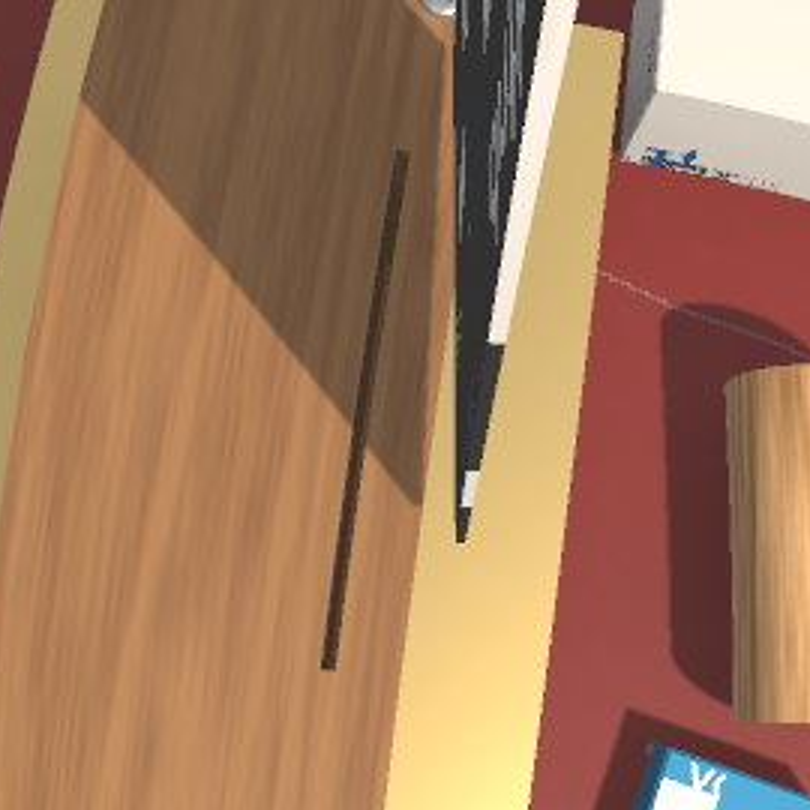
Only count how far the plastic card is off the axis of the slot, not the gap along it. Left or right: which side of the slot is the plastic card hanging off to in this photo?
right

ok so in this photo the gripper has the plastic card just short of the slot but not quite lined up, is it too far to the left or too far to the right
too far to the right

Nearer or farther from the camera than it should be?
farther

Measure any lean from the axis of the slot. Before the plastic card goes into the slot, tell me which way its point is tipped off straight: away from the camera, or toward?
Toward

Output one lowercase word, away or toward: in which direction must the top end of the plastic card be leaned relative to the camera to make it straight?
toward

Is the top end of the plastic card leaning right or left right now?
Left

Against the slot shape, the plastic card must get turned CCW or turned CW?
CW

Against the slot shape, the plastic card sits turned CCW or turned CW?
CCW

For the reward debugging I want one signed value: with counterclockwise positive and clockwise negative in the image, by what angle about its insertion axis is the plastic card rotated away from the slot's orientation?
7°
